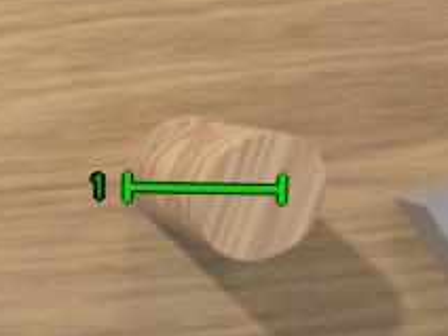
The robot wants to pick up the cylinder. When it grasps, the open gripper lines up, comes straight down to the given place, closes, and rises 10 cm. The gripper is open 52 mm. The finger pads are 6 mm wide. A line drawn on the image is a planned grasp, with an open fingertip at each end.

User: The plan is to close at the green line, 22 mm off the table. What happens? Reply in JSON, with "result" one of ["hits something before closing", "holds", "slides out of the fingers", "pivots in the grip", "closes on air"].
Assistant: {"result": "holds"}
